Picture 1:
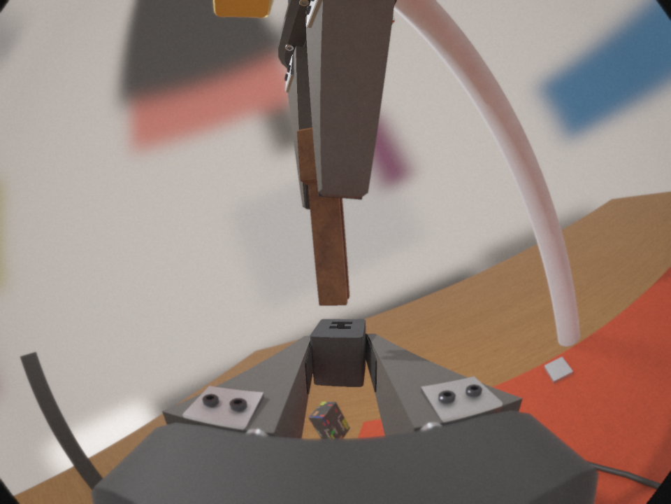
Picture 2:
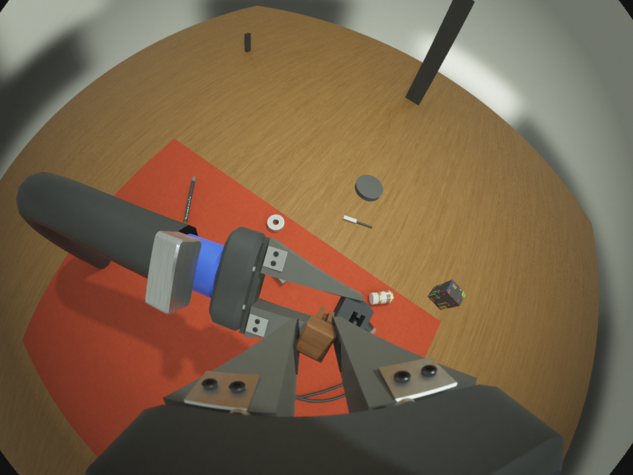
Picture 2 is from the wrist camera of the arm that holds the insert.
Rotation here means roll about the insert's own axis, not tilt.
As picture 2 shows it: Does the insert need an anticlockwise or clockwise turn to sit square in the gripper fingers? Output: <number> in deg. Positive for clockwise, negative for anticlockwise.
-30
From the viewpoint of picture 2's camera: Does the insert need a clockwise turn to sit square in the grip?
No
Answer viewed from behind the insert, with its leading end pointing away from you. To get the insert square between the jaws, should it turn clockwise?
No
